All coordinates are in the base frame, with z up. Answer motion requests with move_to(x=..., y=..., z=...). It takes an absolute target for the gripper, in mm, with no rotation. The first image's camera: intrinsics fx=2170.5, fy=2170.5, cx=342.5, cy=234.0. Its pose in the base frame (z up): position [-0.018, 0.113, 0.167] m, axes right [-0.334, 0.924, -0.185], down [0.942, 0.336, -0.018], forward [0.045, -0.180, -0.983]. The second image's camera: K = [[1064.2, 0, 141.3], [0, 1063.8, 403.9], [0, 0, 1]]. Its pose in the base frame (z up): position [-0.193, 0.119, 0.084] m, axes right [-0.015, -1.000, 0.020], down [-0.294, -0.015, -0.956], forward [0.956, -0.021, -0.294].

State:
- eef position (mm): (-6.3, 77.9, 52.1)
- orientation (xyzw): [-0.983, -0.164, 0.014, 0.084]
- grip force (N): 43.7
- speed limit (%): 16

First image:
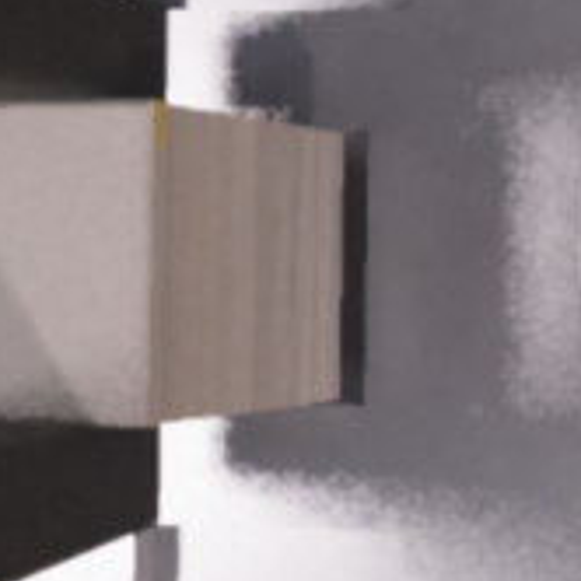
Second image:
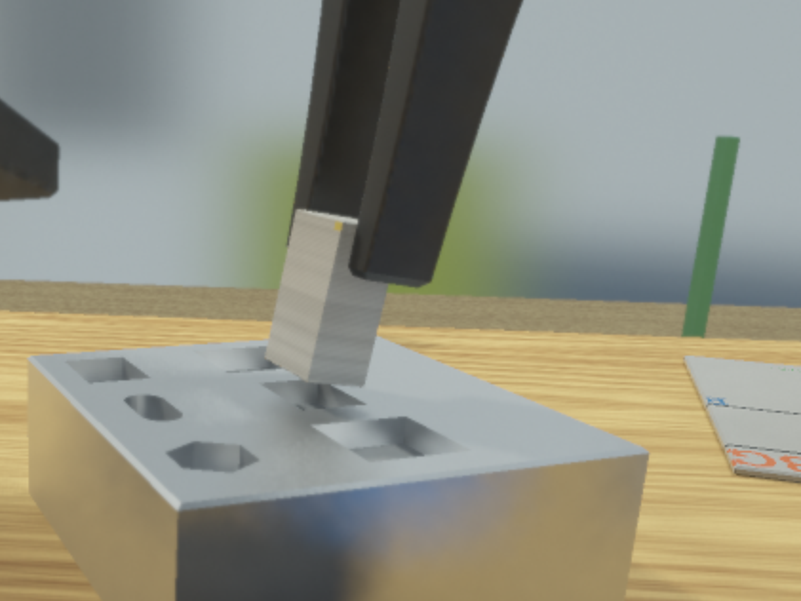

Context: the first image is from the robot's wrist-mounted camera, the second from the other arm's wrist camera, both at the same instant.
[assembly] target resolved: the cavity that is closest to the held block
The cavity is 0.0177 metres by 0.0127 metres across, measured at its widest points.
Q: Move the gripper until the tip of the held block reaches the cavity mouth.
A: move_to(x=-6.2, y=77.9, z=48.3)
